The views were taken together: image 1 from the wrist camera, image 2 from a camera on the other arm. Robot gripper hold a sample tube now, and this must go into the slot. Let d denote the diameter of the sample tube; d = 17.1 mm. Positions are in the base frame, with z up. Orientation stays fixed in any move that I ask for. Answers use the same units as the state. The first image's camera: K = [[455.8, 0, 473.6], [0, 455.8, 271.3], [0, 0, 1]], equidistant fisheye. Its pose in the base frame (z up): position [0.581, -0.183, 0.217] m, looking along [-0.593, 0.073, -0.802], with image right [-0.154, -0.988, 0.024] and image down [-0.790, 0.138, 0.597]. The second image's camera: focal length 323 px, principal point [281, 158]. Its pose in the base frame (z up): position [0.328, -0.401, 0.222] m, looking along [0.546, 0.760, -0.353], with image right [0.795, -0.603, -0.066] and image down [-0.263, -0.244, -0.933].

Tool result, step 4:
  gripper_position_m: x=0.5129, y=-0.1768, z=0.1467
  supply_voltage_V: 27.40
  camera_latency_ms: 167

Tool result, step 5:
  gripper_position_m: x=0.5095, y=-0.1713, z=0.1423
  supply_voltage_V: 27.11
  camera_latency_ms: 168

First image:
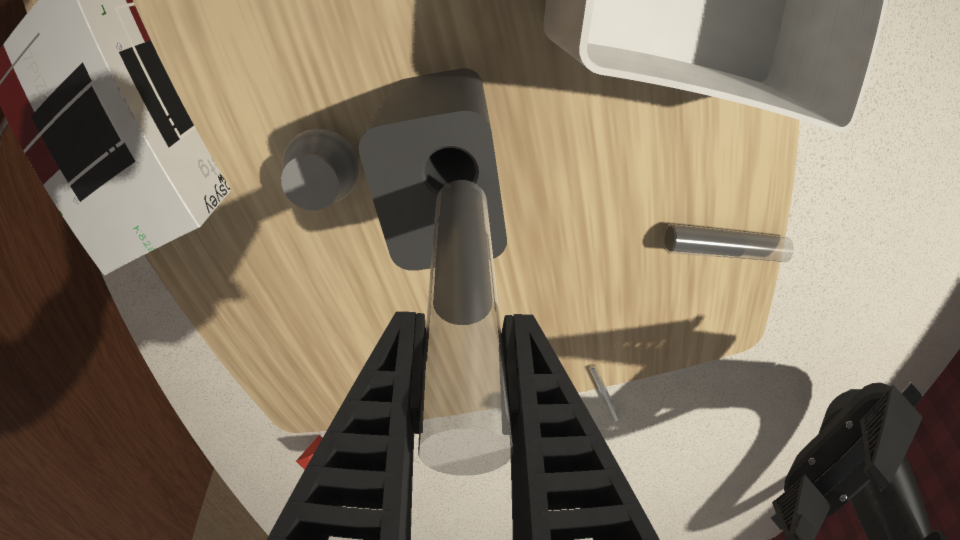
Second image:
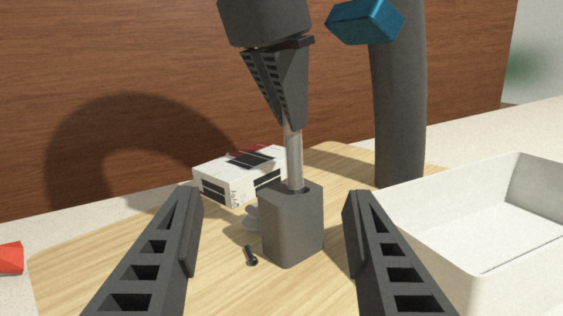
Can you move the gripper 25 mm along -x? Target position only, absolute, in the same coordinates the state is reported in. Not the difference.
x=0.4845, y=-0.1713, z=0.1423
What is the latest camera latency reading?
168 ms
